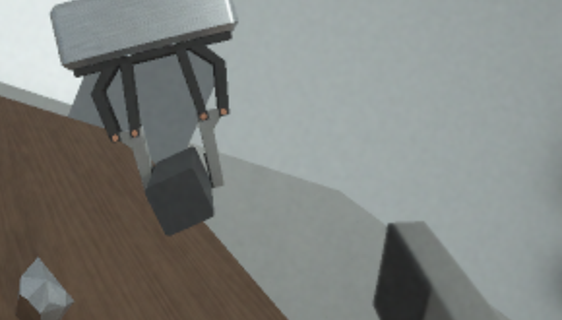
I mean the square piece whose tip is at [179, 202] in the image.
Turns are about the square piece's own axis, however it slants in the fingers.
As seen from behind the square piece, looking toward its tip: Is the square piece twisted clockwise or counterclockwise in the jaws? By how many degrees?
Clockwise, 12°

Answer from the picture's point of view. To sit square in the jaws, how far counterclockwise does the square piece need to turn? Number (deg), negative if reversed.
-12

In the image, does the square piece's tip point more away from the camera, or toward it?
Toward
